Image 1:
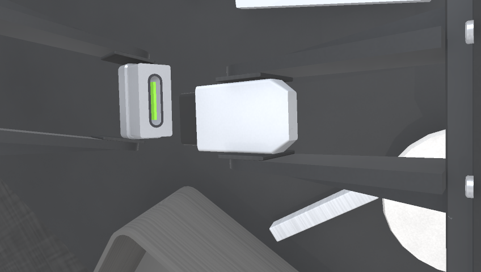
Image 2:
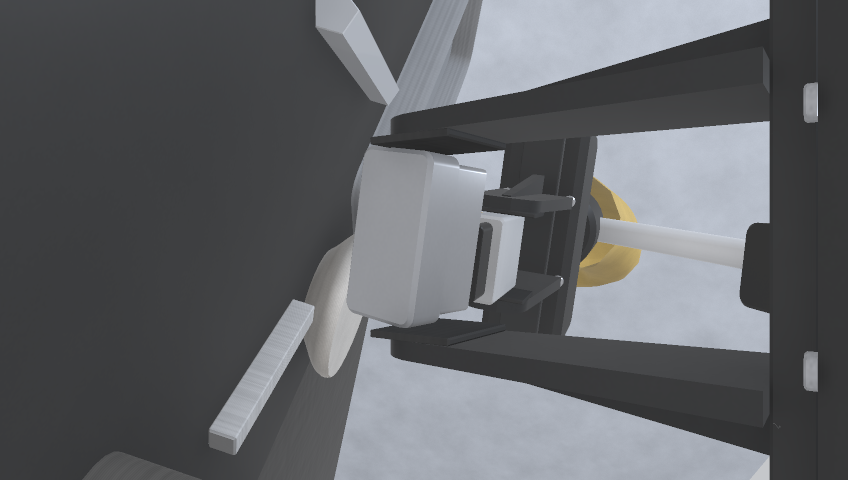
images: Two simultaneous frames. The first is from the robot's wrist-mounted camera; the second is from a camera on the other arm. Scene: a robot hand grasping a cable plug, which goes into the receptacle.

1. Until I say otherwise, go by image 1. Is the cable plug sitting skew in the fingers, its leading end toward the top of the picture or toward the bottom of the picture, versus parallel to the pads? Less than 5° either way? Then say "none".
none
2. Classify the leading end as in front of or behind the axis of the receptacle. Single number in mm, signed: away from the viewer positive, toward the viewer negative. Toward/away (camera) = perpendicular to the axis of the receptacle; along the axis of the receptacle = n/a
4.0
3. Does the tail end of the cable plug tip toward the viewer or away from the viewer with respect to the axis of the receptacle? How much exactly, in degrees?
away, 17°
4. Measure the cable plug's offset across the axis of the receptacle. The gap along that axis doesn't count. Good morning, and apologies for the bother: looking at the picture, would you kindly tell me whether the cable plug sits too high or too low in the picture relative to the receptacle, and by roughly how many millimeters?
Too low, by 8.4 mm
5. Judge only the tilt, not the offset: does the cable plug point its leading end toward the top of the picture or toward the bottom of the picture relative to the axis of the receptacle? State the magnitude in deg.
down, 1°
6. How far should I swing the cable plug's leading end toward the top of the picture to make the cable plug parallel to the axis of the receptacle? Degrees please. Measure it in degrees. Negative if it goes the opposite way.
1
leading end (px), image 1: (183, 119)
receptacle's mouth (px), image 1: (155, 100)
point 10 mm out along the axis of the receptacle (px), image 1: (164, 100)
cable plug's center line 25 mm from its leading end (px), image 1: (229, 117)
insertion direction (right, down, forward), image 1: [-0.60, -0.04, 0.80]
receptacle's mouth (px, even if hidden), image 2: (449, 235)
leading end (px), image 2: (471, 264)
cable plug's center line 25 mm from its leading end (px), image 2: (492, 255)
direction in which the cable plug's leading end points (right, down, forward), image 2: [-0.31, 0.07, -0.95]
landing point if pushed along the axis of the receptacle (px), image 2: (431, 267)
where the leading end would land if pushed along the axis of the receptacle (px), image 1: (164, 118)
